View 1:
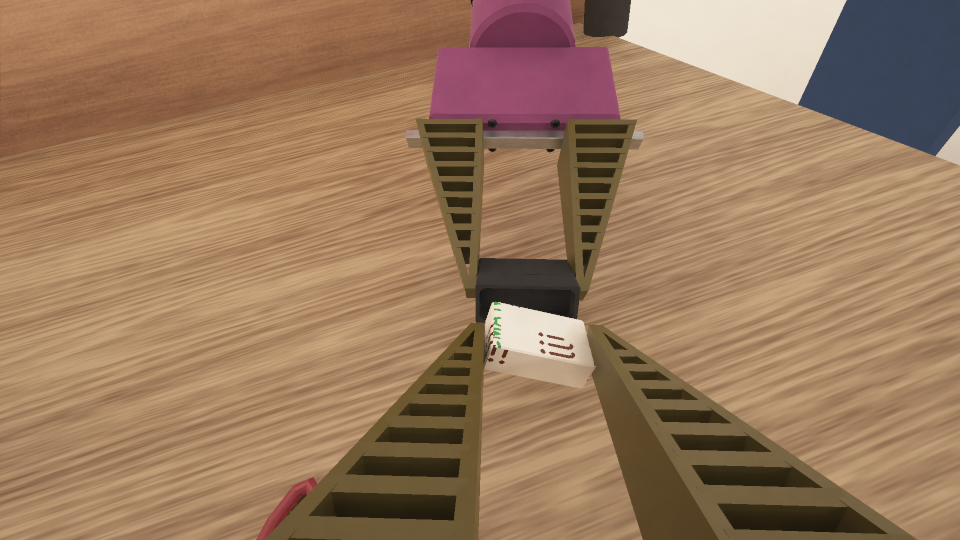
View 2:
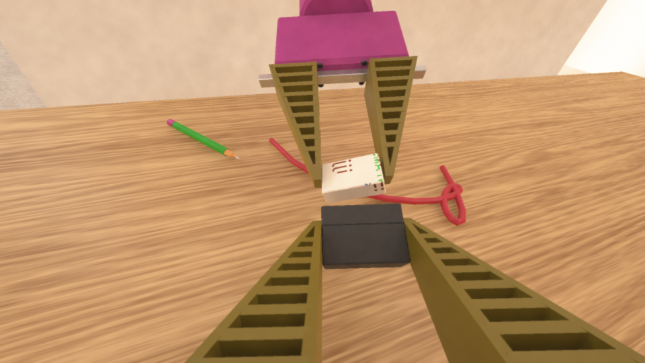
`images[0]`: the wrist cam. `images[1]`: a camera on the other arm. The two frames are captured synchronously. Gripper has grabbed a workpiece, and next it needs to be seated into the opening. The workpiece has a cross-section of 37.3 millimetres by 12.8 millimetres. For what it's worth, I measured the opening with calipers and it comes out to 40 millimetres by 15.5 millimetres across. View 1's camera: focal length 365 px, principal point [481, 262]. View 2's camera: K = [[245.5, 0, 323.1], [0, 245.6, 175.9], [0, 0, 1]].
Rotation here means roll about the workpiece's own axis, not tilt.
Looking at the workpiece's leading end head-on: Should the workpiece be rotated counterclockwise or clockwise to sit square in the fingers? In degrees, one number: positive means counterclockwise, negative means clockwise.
-14
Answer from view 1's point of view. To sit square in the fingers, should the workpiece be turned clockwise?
no
